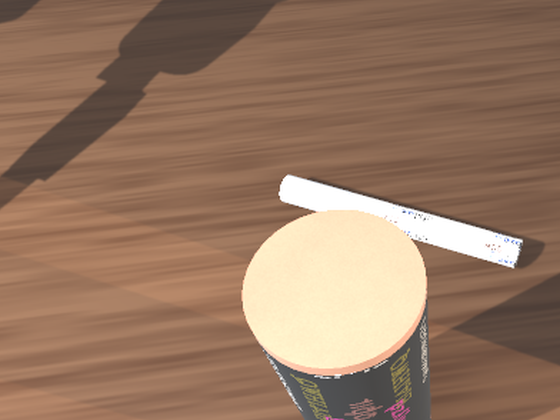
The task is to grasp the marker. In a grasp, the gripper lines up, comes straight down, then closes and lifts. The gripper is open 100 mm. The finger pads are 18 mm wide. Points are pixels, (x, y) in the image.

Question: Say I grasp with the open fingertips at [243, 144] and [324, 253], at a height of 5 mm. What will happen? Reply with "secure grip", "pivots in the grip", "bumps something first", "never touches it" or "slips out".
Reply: slips out
